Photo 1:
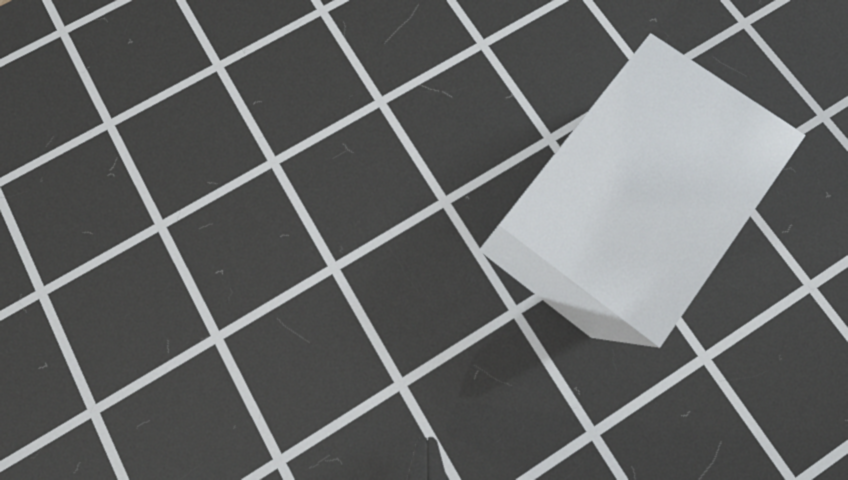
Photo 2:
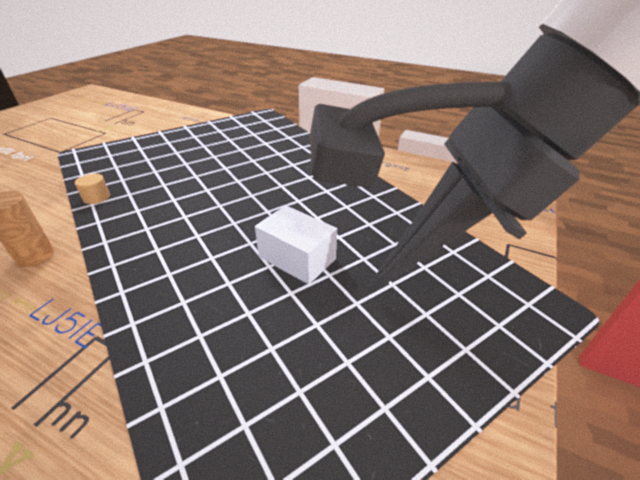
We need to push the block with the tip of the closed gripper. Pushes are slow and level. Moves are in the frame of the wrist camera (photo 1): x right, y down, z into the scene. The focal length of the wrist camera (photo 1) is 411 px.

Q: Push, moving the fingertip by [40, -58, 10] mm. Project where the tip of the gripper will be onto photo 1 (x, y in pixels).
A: [562, 229]

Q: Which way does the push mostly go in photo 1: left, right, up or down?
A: up

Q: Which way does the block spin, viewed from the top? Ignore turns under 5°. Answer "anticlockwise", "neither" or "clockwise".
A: clockwise
